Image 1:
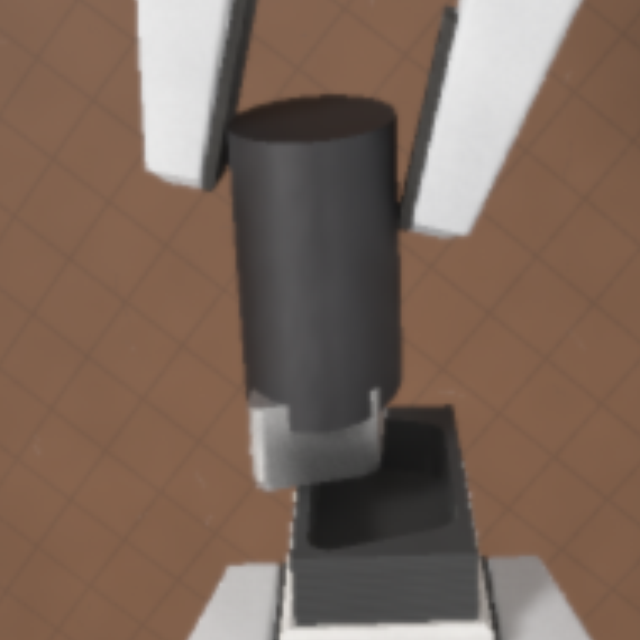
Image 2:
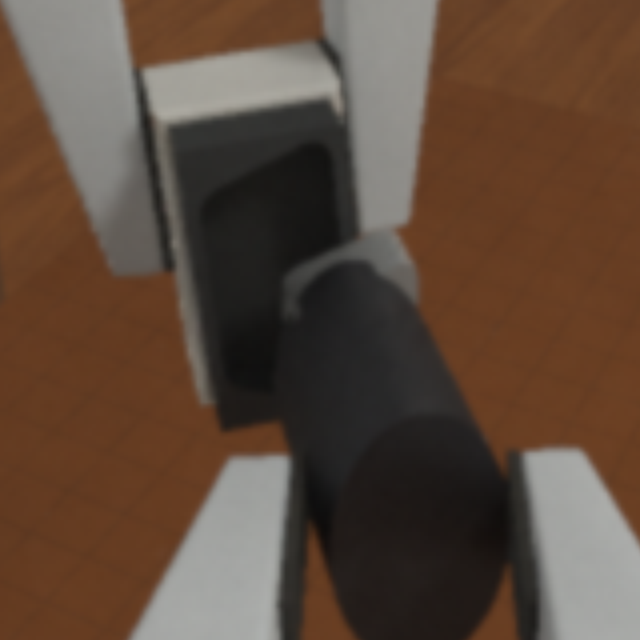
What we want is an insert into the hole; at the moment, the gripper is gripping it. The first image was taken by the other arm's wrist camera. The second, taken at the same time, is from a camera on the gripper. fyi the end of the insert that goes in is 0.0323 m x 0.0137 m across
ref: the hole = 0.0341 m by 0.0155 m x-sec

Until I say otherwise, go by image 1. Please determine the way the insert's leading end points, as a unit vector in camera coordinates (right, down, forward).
[0.03, 0.91, 0.42]
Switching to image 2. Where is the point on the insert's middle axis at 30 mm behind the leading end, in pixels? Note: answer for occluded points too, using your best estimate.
(402, 502)
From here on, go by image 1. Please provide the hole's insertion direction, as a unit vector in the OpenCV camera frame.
[0.03, 0.91, 0.42]
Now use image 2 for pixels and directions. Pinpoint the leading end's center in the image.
(341, 351)
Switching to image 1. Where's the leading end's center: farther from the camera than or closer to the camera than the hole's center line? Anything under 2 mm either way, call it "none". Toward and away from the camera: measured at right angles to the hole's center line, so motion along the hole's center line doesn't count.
Farther
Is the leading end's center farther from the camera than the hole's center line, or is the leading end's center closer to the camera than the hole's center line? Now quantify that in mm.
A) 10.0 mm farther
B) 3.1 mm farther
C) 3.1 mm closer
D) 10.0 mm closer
A
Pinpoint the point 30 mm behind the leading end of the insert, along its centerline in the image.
(315, 183)
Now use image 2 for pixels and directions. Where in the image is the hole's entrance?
(278, 285)
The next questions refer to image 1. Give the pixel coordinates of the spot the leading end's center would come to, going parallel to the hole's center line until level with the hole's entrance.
(327, 437)
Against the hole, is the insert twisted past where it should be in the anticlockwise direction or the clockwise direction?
clockwise
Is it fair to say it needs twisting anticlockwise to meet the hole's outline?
Yes
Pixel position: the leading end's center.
(327, 431)
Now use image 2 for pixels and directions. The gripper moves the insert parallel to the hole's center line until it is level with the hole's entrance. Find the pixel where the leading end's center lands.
(339, 348)
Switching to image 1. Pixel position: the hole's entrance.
(381, 472)
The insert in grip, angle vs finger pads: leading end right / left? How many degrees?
Right, 13°
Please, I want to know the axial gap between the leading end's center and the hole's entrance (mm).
0.8 mm
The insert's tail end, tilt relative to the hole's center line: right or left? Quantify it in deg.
0°
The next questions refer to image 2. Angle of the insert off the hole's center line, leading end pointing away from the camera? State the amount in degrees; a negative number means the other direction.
0
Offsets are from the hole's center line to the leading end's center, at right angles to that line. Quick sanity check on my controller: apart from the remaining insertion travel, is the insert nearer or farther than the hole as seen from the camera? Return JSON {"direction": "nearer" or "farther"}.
{"direction": "farther"}
